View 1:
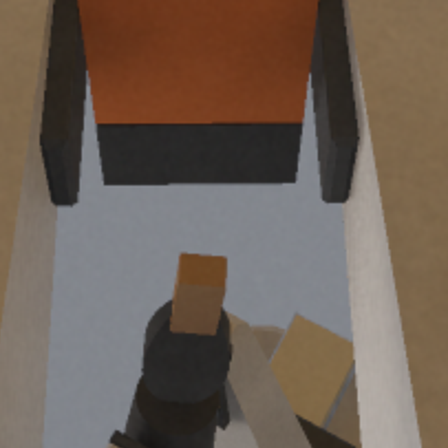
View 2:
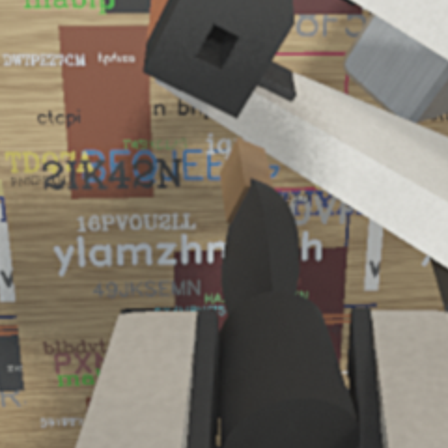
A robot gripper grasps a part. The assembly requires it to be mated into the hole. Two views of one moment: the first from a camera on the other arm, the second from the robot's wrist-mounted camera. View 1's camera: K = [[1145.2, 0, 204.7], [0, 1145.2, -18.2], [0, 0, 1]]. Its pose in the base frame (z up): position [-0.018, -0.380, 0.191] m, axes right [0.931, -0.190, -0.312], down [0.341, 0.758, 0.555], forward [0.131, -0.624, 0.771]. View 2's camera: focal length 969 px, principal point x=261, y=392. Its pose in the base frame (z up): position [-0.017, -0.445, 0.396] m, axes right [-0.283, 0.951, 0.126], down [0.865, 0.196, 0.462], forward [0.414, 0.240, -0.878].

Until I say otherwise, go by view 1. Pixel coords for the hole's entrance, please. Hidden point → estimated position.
x=199, y=110
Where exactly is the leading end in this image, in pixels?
x=203, y=269
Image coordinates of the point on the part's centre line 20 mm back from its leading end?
x=186, y=354
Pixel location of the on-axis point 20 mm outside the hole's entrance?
x=200, y=224
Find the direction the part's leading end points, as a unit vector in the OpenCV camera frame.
[0.09, -0.65, -0.75]
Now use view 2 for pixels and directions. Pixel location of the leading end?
x=242, y=159
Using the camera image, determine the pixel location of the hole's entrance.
x=217, y=48
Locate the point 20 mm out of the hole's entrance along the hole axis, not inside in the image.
x=216, y=131
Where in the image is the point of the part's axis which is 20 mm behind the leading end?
x=259, y=261
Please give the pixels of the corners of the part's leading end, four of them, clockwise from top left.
x=237, y=136, x=264, y=147, x=246, y=182, x=219, y=172
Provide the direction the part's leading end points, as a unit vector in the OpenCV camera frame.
[-0.10, -0.66, 0.75]
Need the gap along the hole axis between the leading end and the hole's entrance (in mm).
23 mm
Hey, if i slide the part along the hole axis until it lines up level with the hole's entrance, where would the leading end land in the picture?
x=240, y=61
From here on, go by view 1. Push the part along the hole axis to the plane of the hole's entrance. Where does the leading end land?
x=202, y=145
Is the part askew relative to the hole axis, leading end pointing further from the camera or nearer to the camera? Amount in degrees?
further, 2 deg
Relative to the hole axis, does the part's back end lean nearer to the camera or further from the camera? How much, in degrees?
nearer, 2 deg
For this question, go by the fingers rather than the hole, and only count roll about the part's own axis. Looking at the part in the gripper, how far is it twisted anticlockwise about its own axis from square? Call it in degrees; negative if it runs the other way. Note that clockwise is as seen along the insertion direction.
-27
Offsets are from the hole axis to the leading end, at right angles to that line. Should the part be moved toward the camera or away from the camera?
away from the camera
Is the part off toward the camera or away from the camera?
toward the camera
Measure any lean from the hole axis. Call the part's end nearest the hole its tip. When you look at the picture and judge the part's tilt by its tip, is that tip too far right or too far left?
The tip is too far right.
